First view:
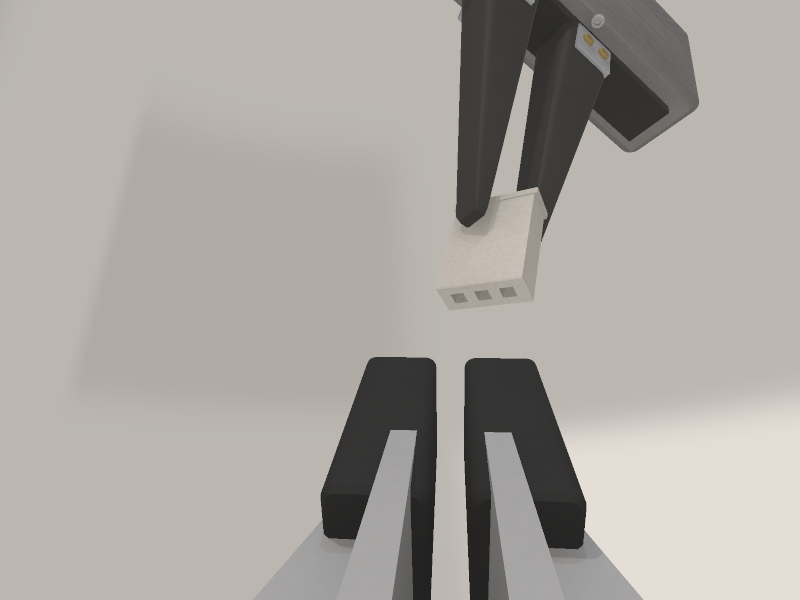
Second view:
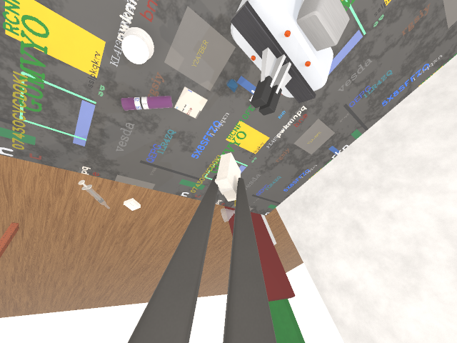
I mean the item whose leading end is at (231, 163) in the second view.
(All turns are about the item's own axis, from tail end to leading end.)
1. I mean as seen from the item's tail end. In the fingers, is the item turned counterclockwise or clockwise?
counterclockwise

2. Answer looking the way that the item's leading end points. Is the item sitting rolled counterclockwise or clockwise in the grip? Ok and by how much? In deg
28° counterclockwise
